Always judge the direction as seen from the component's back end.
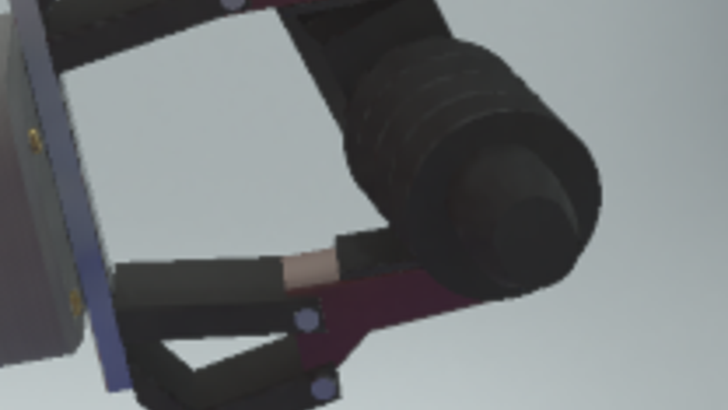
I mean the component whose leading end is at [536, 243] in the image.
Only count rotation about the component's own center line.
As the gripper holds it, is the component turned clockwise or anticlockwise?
Clockwise

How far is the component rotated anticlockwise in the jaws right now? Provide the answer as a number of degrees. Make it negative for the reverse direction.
-15

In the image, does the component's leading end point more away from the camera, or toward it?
Toward
